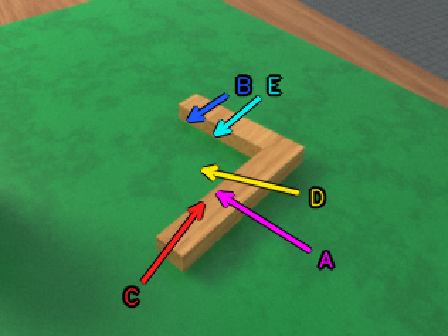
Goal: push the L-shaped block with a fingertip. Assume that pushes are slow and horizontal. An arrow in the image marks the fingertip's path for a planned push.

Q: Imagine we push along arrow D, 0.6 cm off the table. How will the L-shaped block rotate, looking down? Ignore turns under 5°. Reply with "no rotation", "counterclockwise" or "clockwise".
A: clockwise
